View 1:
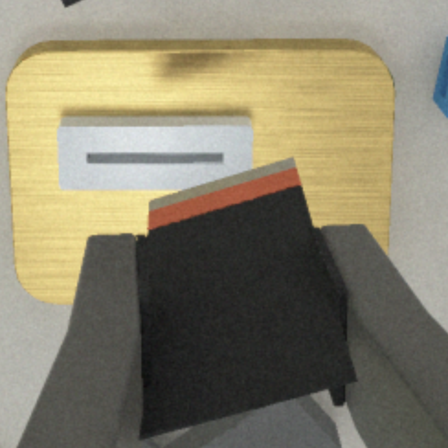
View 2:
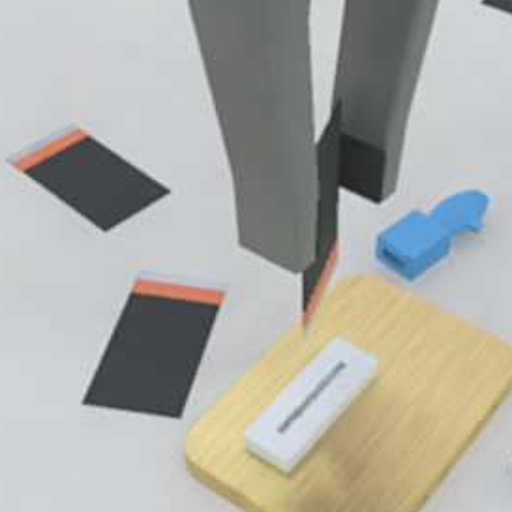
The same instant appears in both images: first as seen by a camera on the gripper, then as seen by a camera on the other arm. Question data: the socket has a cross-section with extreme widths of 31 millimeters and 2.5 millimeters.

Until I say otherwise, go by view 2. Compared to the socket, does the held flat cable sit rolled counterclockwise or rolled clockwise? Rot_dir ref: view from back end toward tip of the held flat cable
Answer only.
Counterclockwise
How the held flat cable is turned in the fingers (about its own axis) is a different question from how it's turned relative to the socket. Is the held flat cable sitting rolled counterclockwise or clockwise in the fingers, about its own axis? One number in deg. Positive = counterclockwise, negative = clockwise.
19
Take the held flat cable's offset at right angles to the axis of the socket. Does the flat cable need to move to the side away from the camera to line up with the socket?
No
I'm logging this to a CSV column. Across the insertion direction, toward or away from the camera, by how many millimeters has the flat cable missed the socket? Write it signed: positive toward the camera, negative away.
-15
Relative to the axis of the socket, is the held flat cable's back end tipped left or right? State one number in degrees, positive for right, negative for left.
0
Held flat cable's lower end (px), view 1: (221, 181)
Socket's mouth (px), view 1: (155, 158)
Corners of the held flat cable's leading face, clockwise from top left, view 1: (149, 200), (292, 156), (294, 162), (151, 205)
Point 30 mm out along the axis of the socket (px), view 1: (151, 234)
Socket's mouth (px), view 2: (312, 395)
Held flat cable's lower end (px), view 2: (320, 298)
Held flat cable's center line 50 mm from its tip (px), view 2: (322, 155)
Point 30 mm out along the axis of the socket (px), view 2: (312, 323)
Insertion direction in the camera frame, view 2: [-0.04, 0.68, 0.73]
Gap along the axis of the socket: 24 mm
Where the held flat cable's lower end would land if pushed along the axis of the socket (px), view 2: (320, 354)
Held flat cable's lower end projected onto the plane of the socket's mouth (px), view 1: (215, 128)
